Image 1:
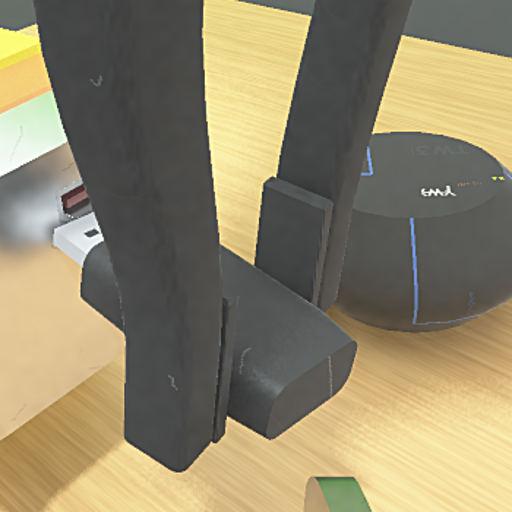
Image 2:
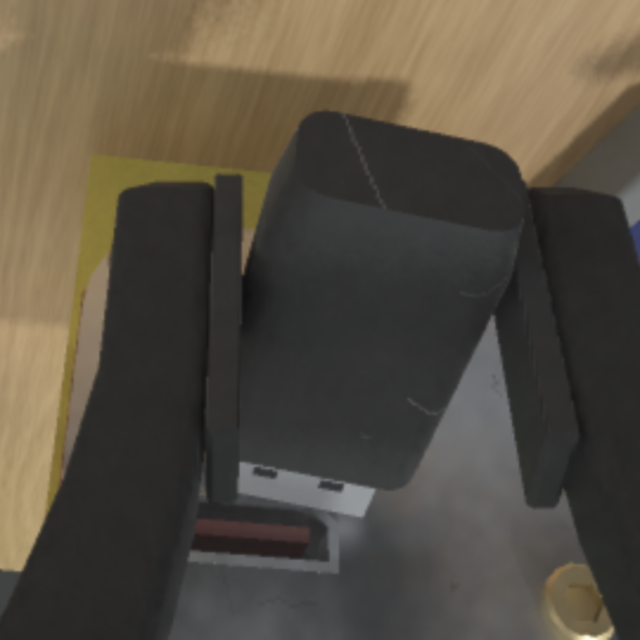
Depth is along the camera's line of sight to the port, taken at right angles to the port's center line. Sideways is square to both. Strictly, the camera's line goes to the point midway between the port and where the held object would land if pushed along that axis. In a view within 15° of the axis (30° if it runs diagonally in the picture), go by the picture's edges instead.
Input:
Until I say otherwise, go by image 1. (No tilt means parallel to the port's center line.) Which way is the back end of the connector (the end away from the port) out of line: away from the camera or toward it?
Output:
Away from the camera

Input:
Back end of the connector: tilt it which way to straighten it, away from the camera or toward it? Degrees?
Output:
Toward the camera, 5.4°

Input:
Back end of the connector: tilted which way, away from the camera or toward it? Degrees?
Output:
Away from the camera, 5.4°

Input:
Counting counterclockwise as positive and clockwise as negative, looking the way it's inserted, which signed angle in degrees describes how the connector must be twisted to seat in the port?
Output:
5.8°

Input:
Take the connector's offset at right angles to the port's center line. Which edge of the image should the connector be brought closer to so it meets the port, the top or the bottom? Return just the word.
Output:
top

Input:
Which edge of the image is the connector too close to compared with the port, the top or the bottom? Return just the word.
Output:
bottom

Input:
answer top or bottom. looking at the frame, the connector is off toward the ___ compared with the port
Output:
bottom

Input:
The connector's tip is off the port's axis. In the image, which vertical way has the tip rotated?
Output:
Up

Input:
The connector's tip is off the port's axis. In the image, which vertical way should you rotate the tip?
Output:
Down
